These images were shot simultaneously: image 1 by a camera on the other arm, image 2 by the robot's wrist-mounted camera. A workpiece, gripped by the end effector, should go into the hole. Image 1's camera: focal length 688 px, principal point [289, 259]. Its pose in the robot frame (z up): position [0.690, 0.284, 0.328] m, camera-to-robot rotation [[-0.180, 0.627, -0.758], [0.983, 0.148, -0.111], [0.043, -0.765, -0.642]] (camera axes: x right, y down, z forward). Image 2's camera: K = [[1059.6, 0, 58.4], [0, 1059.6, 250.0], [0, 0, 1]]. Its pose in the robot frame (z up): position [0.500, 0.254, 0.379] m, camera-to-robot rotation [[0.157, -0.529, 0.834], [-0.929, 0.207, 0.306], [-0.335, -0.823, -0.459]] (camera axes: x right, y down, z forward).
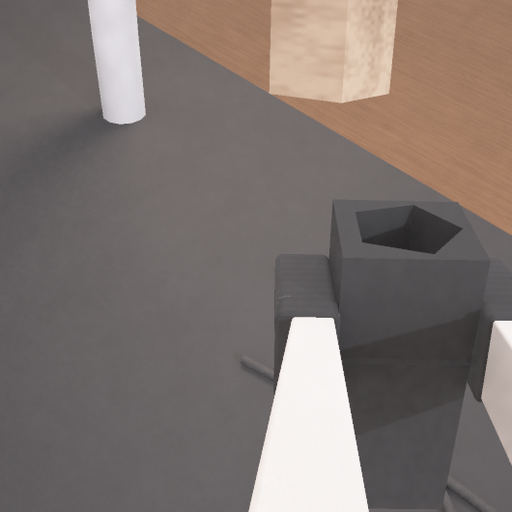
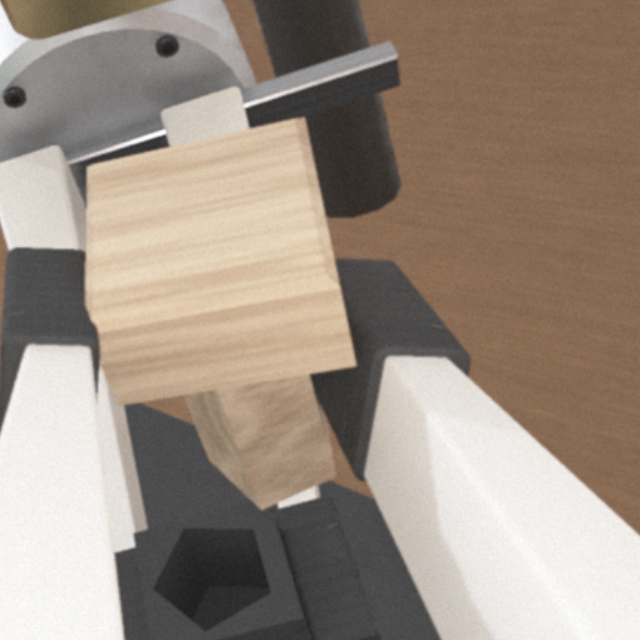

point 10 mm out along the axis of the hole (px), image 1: [413, 165]
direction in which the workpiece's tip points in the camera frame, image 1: [-0.04, 0.91, 0.41]
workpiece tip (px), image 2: [275, 450]
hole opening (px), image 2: [212, 573]
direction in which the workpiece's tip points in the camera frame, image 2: [0.31, 0.66, 0.68]
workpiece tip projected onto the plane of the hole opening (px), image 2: [303, 540]
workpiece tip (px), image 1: [325, 89]
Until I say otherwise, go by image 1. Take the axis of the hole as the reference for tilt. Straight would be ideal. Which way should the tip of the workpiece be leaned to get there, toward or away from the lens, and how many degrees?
Away from the lens, 5°
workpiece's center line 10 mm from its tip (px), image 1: [329, 11]
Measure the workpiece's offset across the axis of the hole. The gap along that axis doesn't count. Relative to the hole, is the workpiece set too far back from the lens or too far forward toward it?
Too far forward toward the lens, 3.2 mm.
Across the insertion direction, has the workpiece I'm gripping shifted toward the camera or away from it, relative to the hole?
It has shifted toward the camera.
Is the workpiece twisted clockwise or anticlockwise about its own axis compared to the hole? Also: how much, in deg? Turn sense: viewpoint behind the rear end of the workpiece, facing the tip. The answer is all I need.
clockwise, 8°
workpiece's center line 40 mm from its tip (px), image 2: [207, 242]
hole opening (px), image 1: [405, 227]
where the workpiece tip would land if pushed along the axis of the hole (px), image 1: [317, 229]
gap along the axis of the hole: 21.1 mm
